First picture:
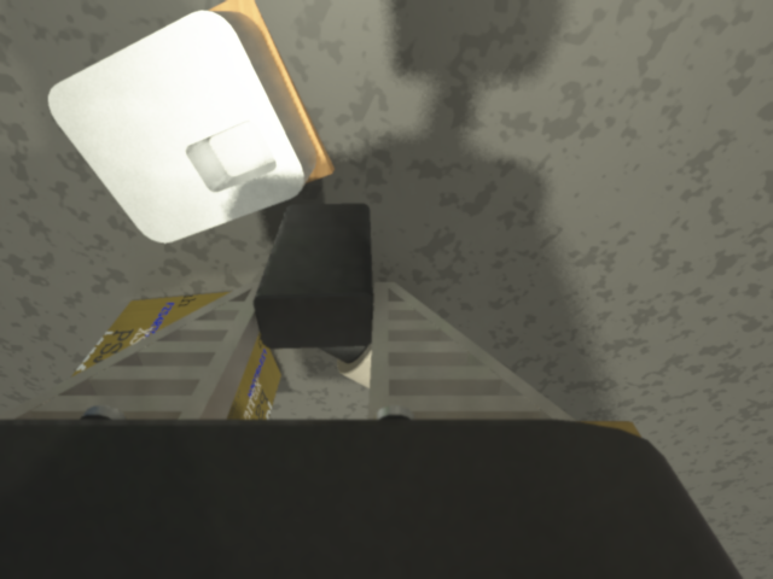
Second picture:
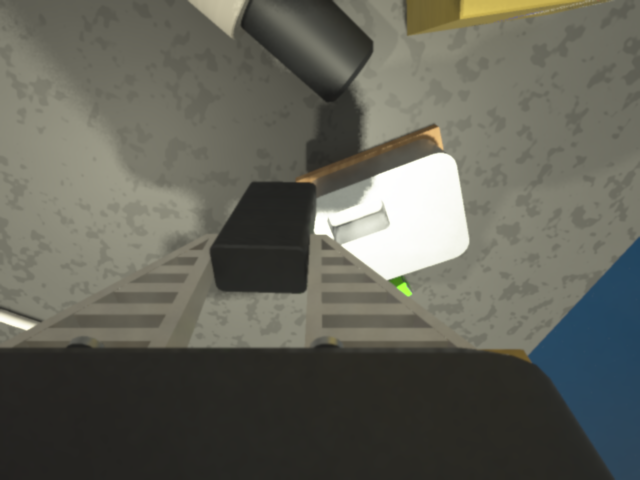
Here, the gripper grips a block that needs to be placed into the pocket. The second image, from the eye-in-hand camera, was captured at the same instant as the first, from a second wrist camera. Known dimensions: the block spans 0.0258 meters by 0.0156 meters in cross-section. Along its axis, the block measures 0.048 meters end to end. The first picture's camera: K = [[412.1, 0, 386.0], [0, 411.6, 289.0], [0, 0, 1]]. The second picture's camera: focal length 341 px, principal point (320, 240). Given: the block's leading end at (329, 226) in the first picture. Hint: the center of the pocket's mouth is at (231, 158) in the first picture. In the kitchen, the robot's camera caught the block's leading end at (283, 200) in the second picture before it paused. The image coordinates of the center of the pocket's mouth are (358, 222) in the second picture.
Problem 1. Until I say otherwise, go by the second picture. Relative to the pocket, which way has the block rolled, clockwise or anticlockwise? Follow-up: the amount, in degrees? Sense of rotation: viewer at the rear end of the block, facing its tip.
21 degrees clockwise

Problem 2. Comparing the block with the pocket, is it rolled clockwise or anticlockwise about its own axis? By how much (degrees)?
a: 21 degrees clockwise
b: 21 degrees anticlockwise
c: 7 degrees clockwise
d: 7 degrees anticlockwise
a

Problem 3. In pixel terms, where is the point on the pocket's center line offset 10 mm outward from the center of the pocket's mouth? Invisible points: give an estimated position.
(362, 233)

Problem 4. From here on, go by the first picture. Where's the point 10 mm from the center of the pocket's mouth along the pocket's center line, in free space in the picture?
(219, 168)

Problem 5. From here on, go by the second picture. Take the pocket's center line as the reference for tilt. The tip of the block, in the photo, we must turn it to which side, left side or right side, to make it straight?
left

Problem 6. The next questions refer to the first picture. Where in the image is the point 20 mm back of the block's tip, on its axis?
(325, 258)

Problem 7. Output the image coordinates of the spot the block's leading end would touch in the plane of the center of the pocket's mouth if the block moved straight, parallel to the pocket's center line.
(335, 211)

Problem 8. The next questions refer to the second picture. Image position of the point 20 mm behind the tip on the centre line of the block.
(275, 223)

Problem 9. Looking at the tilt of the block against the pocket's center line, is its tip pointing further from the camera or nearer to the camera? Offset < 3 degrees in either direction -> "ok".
ok

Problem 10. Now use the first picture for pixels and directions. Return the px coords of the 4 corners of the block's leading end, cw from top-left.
(287, 205), (368, 204), (369, 245), (293, 247)

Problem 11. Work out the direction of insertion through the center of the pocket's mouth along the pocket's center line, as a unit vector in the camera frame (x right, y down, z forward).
[0.05, -0.56, 0.83]

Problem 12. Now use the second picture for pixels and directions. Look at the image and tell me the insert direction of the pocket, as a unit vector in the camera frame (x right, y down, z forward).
[-0.05, -0.52, 0.85]

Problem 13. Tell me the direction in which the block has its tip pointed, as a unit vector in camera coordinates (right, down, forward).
[0.05, -0.50, 0.86]

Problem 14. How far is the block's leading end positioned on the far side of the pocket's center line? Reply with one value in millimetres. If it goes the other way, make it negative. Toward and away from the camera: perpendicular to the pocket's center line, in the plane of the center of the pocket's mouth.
-21

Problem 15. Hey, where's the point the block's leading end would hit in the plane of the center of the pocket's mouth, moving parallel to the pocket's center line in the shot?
(284, 188)

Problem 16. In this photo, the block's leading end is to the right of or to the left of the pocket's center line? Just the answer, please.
Left

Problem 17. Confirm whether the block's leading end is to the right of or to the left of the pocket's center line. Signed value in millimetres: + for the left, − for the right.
+30

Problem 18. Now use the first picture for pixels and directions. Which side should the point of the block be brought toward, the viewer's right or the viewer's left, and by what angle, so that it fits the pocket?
The viewer's right, 6°

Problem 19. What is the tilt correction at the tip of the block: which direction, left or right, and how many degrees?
Right, 6°
